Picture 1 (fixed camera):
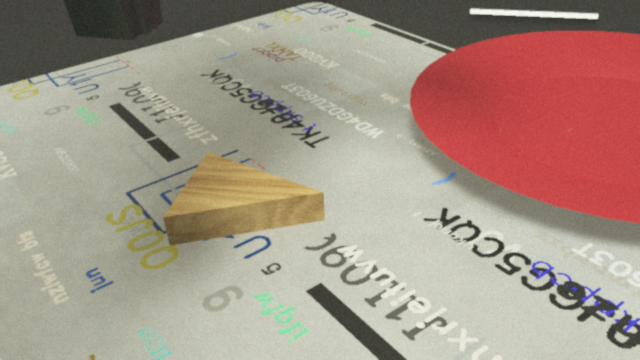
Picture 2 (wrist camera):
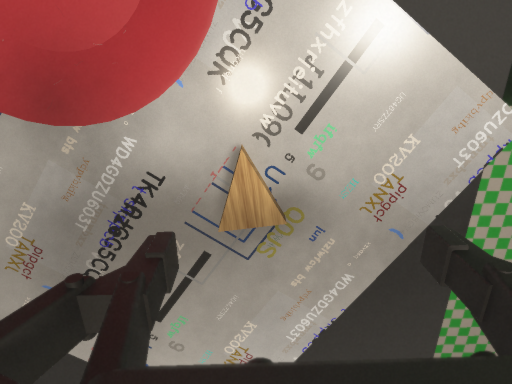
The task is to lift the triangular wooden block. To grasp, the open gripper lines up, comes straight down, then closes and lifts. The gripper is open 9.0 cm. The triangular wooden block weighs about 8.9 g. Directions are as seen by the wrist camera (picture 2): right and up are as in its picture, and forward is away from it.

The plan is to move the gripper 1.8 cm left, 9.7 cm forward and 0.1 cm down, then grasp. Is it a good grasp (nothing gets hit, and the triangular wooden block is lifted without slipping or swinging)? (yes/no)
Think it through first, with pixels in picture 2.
Open fingertips: [184, 225] and [320, 221]
Their height above the table: 0.7 cm
Way in: clear.
The fingers overlap it by 0.6 cm from their tips.
Width at the pads: 4.4 cm
Once gripped, the pads press on it head-on.
Weight: about 8.9 g
Center of mass: [248, 199], 1.6 cm horizontally from the middle of where it's gripped
The pads can hold that.
Answer: yes

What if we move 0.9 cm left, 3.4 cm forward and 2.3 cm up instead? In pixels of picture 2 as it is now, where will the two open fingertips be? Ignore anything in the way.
[175, 189] and [366, 184]

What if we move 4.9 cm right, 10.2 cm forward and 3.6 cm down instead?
[287, 276] and [419, 273]

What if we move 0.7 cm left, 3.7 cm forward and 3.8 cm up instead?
[180, 156] and [369, 152]
